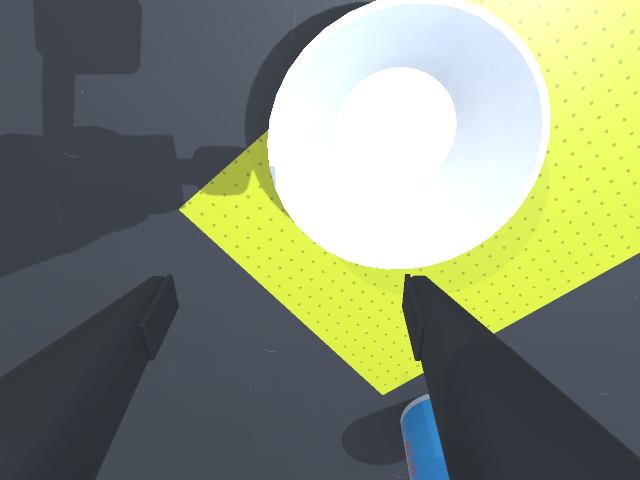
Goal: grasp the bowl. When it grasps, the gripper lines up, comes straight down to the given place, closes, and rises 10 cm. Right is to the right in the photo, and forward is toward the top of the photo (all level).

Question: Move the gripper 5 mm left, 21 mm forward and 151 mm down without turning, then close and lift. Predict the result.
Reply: It swings in the fingers, since they grip too far from its center of mass.
